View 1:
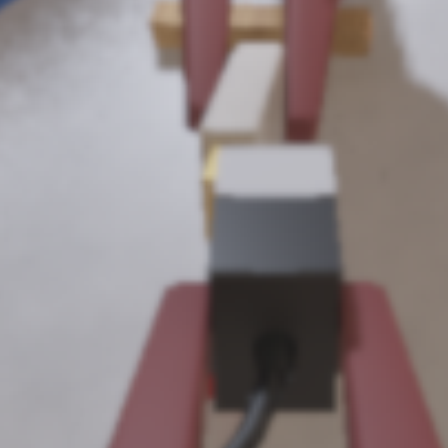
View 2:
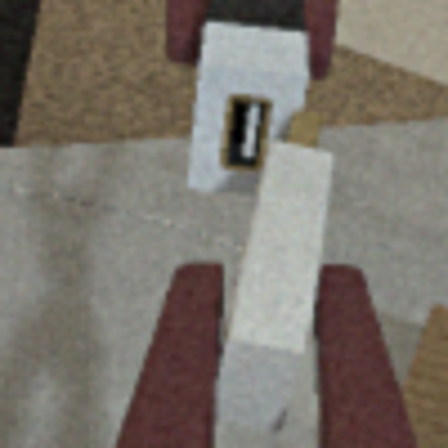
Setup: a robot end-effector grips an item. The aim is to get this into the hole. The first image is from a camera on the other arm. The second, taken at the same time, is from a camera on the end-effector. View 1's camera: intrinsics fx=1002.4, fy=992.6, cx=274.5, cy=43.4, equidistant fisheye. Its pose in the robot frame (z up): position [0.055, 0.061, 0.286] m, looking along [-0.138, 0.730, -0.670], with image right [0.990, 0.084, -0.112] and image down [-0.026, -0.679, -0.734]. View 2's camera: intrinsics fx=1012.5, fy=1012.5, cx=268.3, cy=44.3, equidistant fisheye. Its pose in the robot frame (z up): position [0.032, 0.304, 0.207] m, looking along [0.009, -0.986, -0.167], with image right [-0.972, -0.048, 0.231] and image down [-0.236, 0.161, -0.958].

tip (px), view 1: (217, 213)
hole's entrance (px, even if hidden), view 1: (275, 215)
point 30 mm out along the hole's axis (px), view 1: (275, 124)
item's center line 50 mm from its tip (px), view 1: (261, 80)
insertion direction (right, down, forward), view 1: [0.00, 0.39, -0.92]
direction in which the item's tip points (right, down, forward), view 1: [-0.12, 0.37, -0.92]
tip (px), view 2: (301, 142)
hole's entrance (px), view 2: (245, 134)
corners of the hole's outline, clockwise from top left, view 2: (233, 98), (266, 102), (256, 168), (225, 164)
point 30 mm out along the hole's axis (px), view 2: (239, 263)
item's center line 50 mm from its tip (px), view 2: (255, 384)
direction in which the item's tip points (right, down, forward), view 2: [0.13, -0.49, 0.86]
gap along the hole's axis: 1 mm
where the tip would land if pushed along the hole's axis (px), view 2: (301, 140)
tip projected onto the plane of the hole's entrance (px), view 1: (217, 215)
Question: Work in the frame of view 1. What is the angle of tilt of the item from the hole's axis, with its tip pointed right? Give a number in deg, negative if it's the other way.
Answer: -7
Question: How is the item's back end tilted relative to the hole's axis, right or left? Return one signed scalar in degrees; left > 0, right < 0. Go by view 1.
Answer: -7
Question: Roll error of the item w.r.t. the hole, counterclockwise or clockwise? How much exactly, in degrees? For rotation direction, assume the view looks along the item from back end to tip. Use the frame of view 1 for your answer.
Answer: clockwise, 2 degrees
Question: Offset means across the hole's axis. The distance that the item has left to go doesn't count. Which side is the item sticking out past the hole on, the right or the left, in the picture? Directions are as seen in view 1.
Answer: left
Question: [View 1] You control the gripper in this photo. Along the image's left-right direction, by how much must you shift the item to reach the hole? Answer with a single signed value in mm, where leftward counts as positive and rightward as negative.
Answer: -9 mm
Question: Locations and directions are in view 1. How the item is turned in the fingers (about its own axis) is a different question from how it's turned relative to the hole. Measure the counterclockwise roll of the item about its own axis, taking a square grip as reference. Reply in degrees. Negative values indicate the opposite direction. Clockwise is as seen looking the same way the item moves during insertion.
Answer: -9
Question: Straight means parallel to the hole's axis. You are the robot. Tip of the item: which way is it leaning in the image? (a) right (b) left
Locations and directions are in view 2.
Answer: a
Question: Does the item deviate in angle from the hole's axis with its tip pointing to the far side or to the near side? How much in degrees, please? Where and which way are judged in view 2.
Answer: 0 degrees
